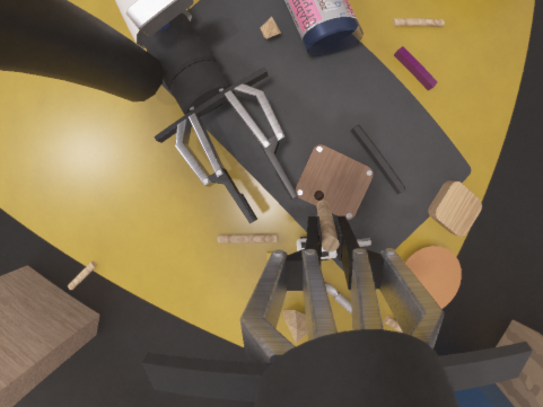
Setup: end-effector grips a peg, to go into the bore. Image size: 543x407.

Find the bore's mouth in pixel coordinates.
[319, 195]
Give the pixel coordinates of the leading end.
[323, 206]
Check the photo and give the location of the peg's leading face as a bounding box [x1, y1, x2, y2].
[316, 200, 329, 212]
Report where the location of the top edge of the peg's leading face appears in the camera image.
[323, 200]
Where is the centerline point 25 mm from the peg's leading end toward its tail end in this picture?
[325, 217]
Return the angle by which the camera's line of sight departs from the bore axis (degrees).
5
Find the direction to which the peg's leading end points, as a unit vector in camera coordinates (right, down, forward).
[0.08, -0.39, 0.92]
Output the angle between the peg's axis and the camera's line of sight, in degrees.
19
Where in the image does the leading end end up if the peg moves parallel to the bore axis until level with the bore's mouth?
[317, 198]
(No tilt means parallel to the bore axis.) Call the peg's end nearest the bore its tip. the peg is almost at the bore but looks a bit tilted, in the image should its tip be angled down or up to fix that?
its tip should be angled down.
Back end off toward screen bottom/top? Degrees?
Toward screen bottom, 13°
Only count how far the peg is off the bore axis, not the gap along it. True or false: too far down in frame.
True
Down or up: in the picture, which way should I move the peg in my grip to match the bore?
up
